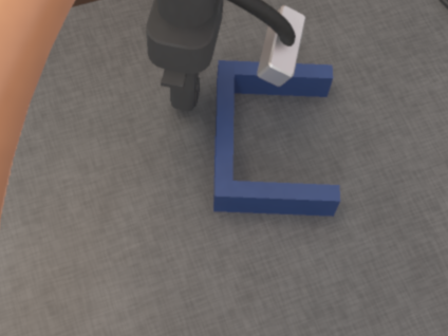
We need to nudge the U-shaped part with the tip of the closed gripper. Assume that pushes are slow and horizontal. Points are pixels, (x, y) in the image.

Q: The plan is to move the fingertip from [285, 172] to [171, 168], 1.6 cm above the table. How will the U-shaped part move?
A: It slides, and turns clockwise by about 25° (seen from above).

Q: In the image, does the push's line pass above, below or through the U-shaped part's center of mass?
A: Below it

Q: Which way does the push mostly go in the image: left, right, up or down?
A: left
